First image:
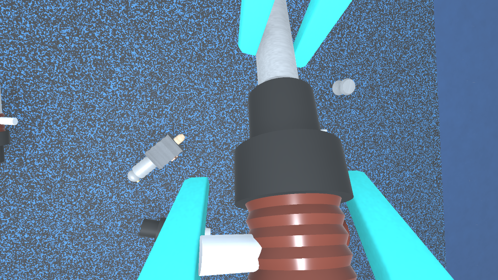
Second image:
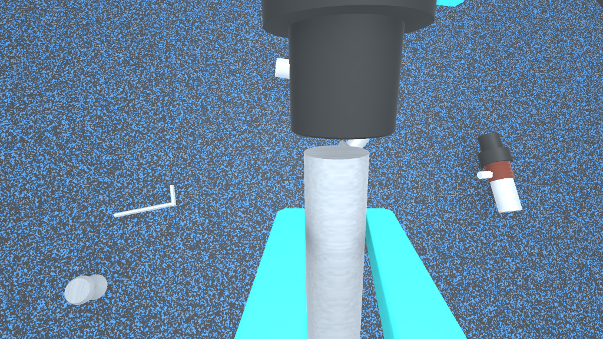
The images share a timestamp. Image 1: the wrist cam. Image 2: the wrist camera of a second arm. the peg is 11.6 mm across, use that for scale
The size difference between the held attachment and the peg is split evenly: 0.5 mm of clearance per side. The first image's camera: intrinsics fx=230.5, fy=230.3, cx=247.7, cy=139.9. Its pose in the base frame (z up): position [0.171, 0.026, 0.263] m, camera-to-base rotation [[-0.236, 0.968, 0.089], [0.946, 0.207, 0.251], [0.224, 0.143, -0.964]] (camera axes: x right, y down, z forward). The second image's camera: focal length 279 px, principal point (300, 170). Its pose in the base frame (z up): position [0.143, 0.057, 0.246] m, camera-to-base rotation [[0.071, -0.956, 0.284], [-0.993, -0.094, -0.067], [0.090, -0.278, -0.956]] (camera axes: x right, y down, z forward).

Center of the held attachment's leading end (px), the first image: (280, 97)
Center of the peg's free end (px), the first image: (278, 89)
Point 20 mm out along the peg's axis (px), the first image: (286, 155)
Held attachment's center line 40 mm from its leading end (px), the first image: (299, 265)
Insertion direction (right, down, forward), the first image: [-0.04, -0.91, 0.40]
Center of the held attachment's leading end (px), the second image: (341, 130)
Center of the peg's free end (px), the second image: (336, 151)
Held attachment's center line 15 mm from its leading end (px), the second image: (344, 34)
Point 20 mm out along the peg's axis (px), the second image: (338, 29)
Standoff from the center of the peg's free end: 3.9 mm
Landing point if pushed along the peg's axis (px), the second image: (341, 153)
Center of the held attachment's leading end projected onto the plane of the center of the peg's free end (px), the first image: (278, 85)

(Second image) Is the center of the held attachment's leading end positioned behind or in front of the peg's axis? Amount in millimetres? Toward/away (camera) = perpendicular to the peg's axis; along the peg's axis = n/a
In front, 1.1 mm

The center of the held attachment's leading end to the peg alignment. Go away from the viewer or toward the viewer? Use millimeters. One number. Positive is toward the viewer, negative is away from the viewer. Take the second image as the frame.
-1.1

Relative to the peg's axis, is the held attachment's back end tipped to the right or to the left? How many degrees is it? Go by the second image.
Right, 1 deg

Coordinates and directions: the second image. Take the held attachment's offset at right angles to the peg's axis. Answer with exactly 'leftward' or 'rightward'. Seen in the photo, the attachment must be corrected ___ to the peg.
leftward

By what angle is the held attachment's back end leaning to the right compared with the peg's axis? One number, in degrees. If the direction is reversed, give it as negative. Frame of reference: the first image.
0
